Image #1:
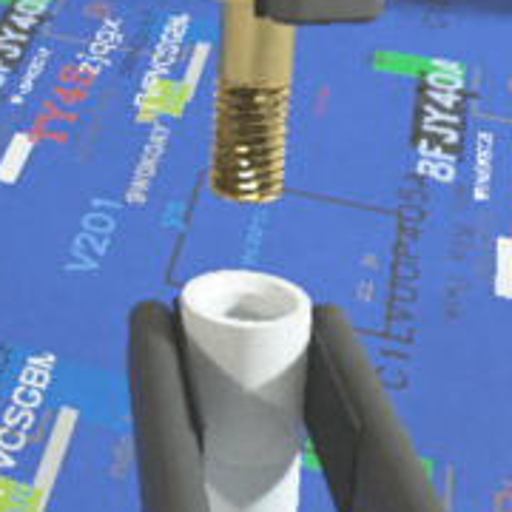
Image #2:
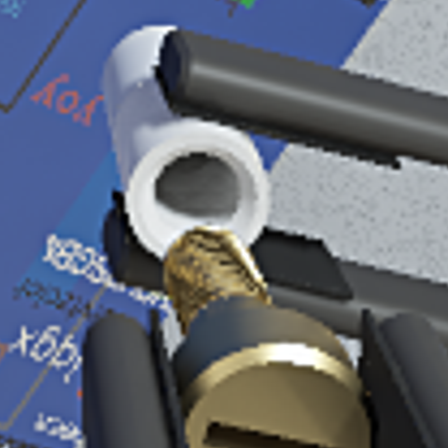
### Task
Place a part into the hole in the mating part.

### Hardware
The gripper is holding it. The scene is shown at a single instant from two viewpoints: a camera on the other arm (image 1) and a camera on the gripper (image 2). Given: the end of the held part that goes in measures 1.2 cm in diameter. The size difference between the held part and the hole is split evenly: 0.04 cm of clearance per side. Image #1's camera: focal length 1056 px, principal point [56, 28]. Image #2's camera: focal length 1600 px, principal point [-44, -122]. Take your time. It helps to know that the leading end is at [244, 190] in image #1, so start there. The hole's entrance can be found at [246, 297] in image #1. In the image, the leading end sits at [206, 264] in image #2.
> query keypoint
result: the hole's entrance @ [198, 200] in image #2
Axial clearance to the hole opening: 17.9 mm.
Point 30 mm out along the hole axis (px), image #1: [256, 120]
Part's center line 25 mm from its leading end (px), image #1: [256, 39]
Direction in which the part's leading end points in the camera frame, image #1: [-0.04, 0.97, 0.23]
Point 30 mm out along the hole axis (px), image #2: [231, 304]
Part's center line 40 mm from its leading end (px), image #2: [271, 437]
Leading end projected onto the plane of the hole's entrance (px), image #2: [188, 205]
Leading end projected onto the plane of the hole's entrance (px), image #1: [238, 294]
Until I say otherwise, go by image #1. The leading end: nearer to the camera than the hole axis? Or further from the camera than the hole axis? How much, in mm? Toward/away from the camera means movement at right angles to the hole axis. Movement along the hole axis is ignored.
Further, 0.9 mm
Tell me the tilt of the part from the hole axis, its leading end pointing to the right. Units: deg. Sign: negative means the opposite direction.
-1
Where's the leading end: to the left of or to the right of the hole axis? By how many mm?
Left, 1.4 mm
